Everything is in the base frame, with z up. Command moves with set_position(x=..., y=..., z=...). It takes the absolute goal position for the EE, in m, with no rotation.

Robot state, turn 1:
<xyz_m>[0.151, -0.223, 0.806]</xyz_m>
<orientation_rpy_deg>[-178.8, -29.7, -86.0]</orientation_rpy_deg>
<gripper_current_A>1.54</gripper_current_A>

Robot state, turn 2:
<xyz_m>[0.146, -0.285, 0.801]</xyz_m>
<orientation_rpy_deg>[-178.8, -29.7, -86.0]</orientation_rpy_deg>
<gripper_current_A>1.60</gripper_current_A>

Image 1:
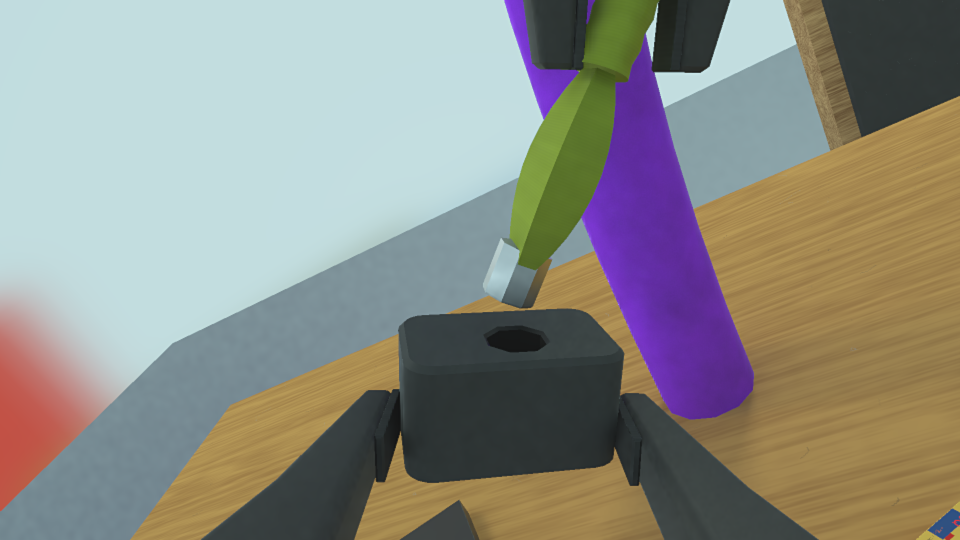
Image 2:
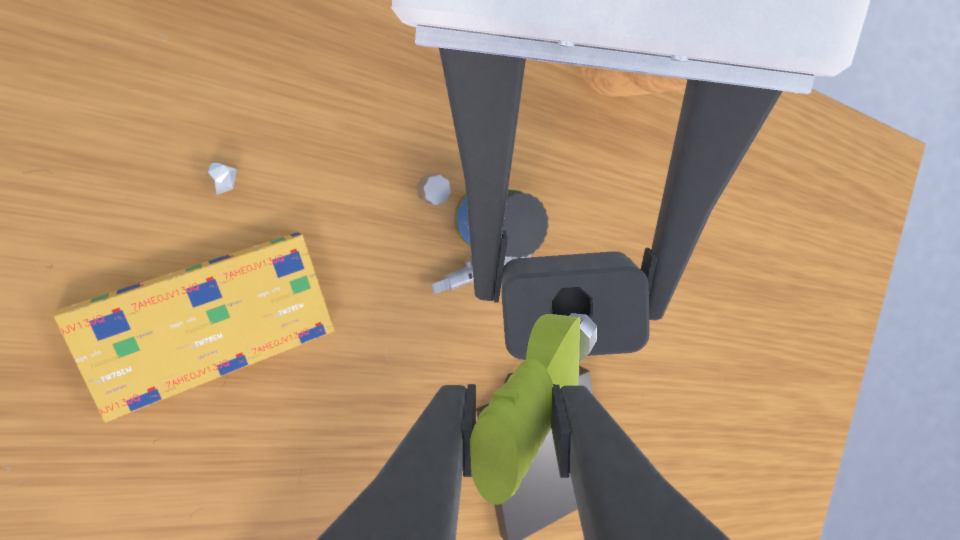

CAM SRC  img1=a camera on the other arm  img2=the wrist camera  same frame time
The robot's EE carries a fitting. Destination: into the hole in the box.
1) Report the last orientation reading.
[-178.8, -29.7, -86.0]
